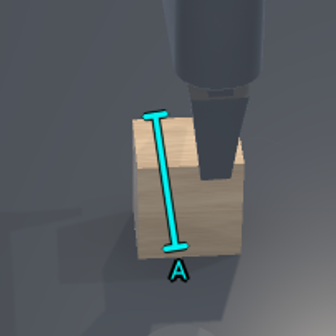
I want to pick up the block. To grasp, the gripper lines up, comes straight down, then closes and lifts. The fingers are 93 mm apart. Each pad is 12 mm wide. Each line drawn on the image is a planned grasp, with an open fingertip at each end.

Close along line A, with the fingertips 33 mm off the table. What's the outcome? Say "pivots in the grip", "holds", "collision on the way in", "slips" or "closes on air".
holds
